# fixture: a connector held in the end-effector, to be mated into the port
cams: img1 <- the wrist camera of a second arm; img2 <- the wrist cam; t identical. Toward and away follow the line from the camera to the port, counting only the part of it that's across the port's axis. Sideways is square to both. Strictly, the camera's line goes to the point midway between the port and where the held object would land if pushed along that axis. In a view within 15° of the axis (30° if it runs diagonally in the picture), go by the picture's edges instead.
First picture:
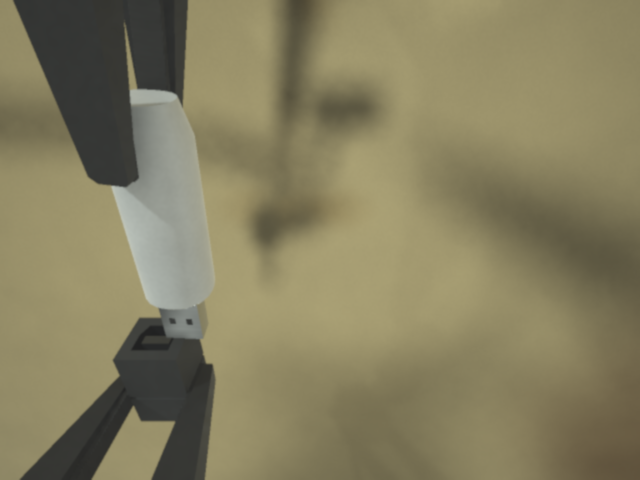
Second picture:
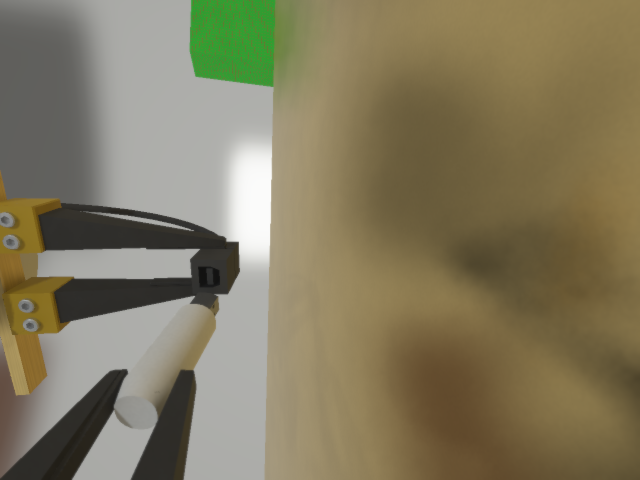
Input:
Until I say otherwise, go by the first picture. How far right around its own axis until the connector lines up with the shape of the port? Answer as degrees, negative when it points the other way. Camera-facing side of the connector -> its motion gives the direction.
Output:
0
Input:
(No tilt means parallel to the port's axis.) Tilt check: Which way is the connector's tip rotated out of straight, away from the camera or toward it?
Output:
The tip is rotated 5° away from the camera.
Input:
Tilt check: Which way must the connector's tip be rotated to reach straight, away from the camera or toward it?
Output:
The tip must be rotated 5° toward the camera.
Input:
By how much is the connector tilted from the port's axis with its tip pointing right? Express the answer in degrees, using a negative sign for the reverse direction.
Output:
-1
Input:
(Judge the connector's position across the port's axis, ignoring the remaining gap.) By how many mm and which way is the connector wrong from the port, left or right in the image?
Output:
7.5 mm right
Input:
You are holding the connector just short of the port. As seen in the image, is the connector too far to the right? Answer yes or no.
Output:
Yes
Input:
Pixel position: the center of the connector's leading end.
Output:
x=190, y=326
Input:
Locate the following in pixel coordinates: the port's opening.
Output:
x=156, y=337
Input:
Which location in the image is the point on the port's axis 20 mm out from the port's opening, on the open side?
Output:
x=132, y=268
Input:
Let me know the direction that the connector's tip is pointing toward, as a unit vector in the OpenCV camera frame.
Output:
[-0.07, 0.82, 0.57]
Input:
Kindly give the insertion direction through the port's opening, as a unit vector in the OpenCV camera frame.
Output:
[0.00, 0.85, 0.52]
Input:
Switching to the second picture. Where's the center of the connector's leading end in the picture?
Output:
x=209, y=302
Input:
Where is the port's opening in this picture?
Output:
x=209, y=277
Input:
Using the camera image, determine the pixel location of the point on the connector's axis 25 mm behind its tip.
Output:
x=180, y=344
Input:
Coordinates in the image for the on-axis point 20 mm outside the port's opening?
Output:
x=191, y=301
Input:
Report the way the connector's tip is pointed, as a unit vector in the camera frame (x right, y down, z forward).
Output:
[0.04, -0.35, 0.94]
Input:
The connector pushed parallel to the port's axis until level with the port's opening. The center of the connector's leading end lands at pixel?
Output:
x=211, y=298
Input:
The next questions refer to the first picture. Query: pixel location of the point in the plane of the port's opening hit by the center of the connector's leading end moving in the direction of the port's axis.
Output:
x=193, y=336
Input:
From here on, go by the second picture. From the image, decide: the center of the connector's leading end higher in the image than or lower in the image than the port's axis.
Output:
Lower
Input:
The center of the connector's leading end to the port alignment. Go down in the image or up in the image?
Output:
Up
